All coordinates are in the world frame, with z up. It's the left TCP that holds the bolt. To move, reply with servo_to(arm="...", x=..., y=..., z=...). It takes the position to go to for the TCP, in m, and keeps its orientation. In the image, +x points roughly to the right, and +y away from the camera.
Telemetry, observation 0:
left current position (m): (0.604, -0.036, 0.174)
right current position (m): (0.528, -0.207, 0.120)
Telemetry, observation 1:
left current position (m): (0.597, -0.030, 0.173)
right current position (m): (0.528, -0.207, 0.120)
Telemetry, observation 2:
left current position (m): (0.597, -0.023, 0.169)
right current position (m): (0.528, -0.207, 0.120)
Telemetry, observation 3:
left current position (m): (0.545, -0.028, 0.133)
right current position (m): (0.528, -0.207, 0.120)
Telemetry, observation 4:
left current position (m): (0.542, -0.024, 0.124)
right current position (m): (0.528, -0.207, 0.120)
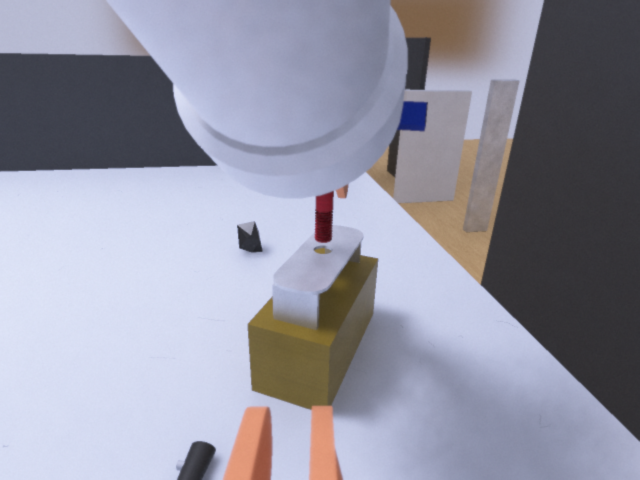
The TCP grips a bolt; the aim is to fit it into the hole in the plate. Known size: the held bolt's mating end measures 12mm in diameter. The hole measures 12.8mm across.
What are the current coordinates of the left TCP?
(0.542, -0.024, 0.124)
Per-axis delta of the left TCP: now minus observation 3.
(-0.003, 0.004, -0.009)
